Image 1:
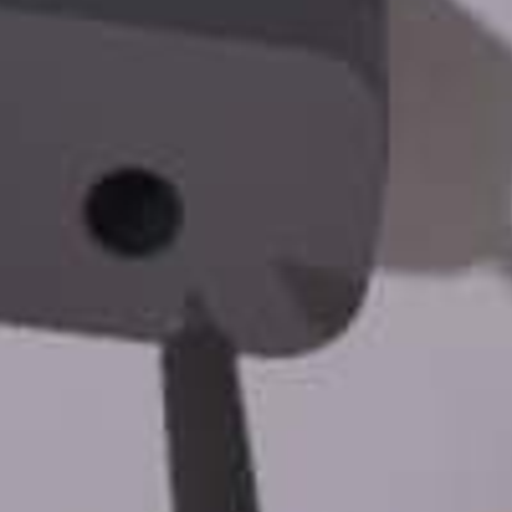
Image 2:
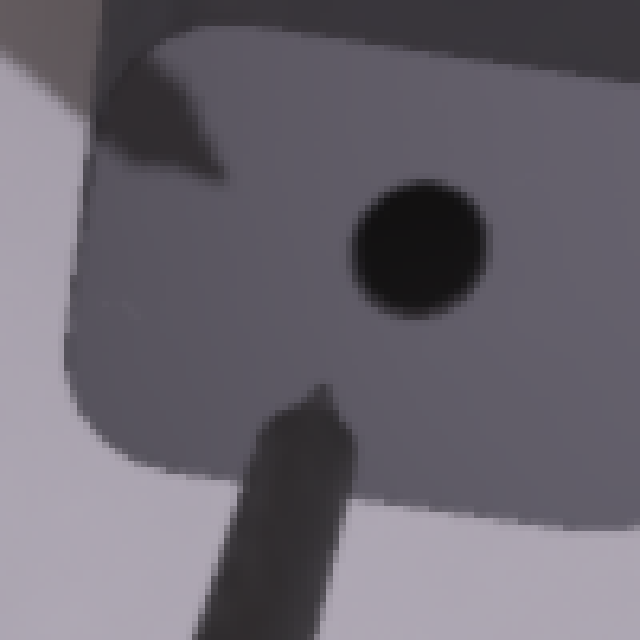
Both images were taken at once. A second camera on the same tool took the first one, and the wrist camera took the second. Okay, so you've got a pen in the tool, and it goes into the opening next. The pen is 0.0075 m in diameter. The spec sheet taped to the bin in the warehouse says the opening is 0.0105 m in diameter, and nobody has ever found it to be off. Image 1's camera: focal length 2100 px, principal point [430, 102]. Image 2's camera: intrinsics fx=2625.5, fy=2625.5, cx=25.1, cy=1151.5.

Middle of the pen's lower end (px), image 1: [190, 292]
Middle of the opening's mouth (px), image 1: [133, 214]
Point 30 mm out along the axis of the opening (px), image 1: [101, 319]
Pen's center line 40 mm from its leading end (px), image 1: [214, 501]
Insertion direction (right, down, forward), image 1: [-0.03, -0.30, 0.95]
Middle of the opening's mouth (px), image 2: [419, 250]
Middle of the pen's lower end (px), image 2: [324, 387]
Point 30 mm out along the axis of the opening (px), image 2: [443, 401]
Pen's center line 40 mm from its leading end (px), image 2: [265, 601]
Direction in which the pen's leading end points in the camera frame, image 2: [0.18, -0.57, 0.80]
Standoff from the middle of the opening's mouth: 25.4 mm
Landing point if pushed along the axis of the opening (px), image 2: [314, 261]
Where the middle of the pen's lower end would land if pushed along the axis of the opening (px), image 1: [208, 206]

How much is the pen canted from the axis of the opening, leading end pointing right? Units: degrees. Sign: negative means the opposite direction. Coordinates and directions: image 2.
7

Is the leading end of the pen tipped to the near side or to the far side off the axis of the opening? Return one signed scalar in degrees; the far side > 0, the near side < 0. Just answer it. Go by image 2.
5

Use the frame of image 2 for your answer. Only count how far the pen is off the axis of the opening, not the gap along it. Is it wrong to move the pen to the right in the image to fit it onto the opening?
No

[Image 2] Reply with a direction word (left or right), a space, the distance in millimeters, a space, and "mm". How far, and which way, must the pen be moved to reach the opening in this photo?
right 8.7 mm
